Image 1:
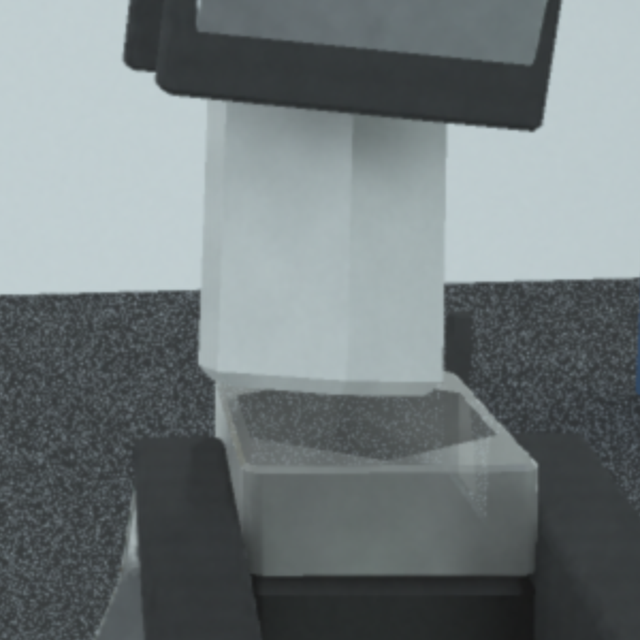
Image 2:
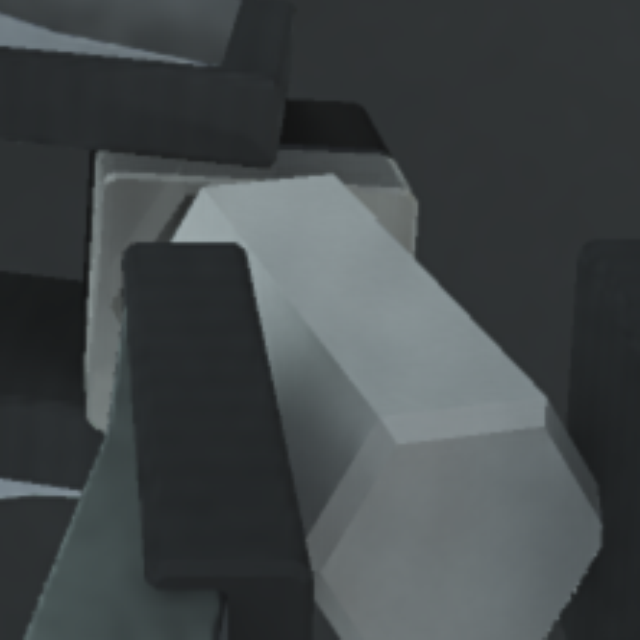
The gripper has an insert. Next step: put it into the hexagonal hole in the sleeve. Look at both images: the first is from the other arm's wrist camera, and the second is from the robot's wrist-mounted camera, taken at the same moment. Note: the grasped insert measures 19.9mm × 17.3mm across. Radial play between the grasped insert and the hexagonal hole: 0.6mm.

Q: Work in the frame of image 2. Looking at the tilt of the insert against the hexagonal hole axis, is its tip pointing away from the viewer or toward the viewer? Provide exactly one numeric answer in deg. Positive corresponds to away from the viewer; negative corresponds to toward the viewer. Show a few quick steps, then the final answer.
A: Tip at [261, 281]
30 mm back along its center line: [434, 511]
If it were straight, that would be at [318, 480]
The difference has a component of 64.5 px away from the viewer
At about 15.96 px/mm, that's 64.5 / 15.96 = 4.0 mm
Its tail end leans asin(4.0 / 30) = 8° that way, so its tip points toward the viewer
=> -8
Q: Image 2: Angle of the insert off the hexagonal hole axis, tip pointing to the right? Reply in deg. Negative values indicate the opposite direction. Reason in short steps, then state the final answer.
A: Tip at [261, 281]
30 mm back along its center line: [434, 511]
If it were straight, that would be at [318, 480]
The difference has a component of 105.1 px to the right
At about 17.23 px/mm, that's 105.1 / 17.23 = 6.1 mm
Its tail end leans asin(6.1 / 30) = 12° that way, so its tip points to the left
=> -12
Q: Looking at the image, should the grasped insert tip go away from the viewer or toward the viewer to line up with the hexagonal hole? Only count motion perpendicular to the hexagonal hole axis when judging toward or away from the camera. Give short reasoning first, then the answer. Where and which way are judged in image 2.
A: Image 2: tip at [261, 281], hexagonal hole at [250, 314]
Image 1: tip at [314, 387], hexagonal hole at [359, 414]
Let g be the gap along the axis, d the offset away from image 2's camera, and s the offset to the right in image 2
s ≈ 1.4 mm
In image 2 it looks -2.1 mm out along the axis: 0.4 g + 0.92 d - 0.01 s = -2.1
In image 1 it looks 2.0 mm out along the axis: 0.95 g + 0.15 d + 0.27 s = 2.0
Solving: g = 2.2 mm, d = -3.2 mm
=> Away
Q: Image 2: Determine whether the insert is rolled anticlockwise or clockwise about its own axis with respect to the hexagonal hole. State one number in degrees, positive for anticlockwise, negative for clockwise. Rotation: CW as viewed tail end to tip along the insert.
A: +4
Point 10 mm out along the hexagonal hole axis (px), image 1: [359, 291]
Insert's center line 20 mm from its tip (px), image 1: [320, 140]
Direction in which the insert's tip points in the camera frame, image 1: [-0.05, 0.99, -0.09]
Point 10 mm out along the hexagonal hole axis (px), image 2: [264, 371]
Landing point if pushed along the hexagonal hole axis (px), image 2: [258, 271]
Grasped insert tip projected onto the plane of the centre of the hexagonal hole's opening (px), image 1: [314, 413]
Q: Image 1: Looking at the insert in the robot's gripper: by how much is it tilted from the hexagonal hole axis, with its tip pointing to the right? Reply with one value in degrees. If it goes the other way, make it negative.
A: -1
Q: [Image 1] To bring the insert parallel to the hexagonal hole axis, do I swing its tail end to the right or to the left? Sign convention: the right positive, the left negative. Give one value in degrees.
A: -1
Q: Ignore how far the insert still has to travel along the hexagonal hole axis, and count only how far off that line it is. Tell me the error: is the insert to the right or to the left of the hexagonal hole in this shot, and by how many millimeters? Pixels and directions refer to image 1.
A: To the left, 3.5 millimeters
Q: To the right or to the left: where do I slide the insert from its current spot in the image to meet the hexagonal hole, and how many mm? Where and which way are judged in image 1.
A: To the right, 3.5 mm
